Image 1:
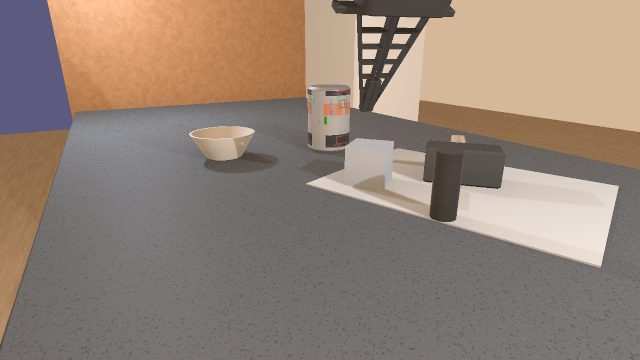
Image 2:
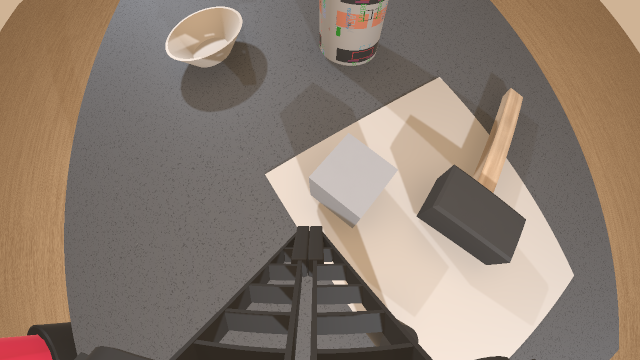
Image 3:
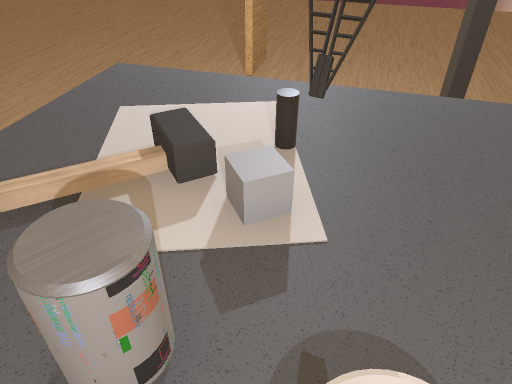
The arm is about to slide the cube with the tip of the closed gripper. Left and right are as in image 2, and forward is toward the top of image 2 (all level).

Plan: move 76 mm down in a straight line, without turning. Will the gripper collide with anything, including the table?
No
